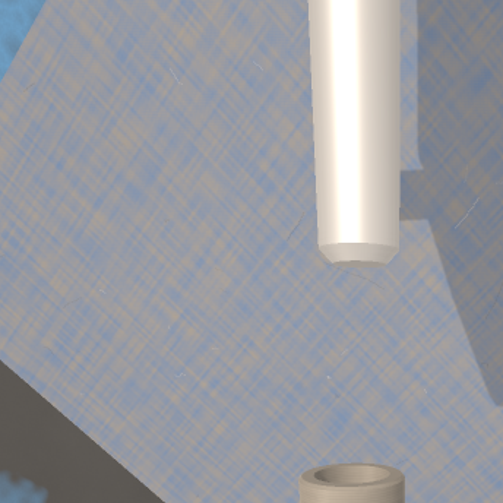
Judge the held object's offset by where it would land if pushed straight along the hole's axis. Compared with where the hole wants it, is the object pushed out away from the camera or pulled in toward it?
Pushed out

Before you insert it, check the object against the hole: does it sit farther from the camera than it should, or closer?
Farther

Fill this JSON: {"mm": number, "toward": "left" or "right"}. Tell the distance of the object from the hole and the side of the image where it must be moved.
{"mm": 2, "toward": "left"}

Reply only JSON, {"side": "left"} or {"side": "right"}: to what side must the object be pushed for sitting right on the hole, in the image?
{"side": "left"}
